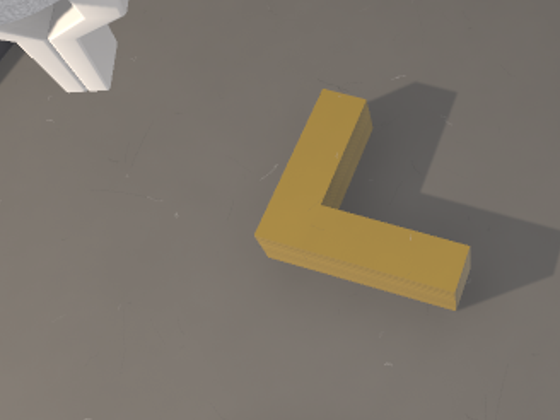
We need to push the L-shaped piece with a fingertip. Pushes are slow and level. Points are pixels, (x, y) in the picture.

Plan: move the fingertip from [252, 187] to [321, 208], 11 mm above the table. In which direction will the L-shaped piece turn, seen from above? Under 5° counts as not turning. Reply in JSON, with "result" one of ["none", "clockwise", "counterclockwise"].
{"result": "none"}
